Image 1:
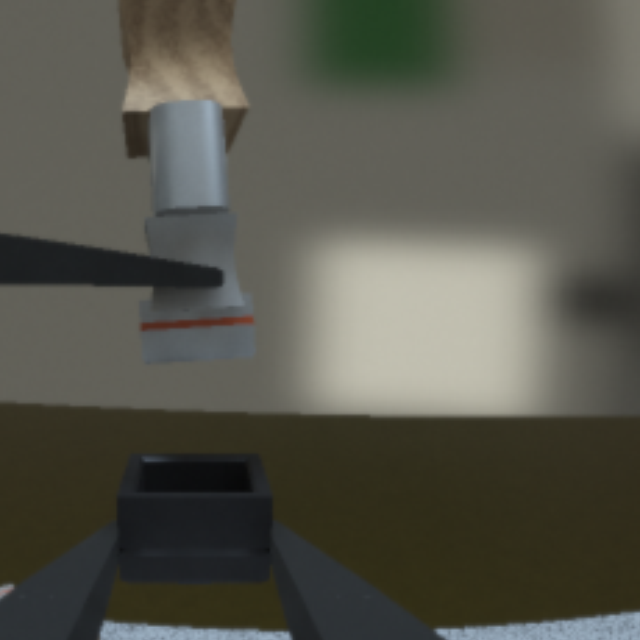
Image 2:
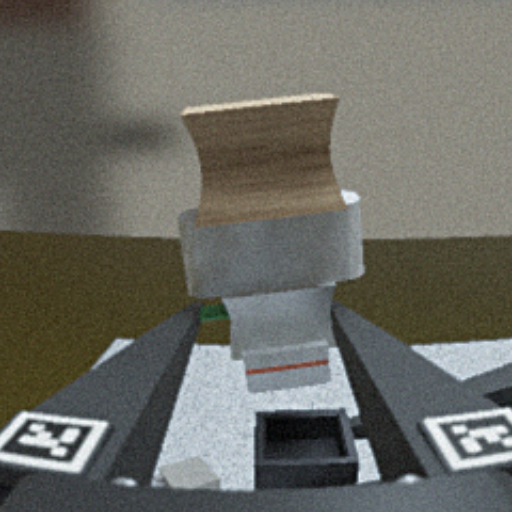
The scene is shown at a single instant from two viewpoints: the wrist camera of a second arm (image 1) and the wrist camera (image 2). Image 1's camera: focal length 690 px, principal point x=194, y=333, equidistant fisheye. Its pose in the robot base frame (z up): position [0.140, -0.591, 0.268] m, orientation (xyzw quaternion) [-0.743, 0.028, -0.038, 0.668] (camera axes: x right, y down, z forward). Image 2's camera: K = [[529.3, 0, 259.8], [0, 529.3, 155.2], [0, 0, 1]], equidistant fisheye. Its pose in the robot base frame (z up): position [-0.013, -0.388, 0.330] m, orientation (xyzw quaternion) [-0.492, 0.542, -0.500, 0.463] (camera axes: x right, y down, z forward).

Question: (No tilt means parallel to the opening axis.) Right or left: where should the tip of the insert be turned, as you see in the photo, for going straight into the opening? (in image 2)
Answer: left

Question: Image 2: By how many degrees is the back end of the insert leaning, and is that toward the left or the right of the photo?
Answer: 5°, toward the left.

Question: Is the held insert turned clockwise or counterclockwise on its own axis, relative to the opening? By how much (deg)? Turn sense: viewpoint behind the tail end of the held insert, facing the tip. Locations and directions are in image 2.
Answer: counterclockwise, 4°

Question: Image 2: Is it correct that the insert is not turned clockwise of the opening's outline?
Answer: Yes

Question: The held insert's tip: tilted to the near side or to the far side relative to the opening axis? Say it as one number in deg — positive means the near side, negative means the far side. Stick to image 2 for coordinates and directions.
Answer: -4

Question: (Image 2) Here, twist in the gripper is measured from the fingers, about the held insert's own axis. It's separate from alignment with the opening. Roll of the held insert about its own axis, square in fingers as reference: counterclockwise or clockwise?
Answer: counterclockwise

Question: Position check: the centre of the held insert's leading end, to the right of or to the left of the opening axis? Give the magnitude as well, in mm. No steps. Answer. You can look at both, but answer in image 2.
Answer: left, 7.1 mm

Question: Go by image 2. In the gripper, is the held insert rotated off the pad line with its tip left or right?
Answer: right
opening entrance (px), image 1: x=194, y=473
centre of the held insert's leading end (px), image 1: x=195, y=358
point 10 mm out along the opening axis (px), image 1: x=194, y=436
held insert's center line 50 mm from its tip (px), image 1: x=183, y=172
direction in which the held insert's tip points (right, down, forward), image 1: [0.06, 1.00, 0.01]
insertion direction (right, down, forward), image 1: [0.00, 0.99, 0.10]
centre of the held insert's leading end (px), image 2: x=285, y=368
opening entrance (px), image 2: x=303, y=435
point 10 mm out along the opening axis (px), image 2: x=304, y=413
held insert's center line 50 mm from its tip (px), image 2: x=271, y=237
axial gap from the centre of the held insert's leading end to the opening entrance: 29.6 mm
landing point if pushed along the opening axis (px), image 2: x=284, y=435
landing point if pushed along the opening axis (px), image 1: x=195, y=465

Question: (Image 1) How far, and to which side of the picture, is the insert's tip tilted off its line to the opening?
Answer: 4° to the right

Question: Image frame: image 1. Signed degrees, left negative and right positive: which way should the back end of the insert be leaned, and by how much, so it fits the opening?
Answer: +4°
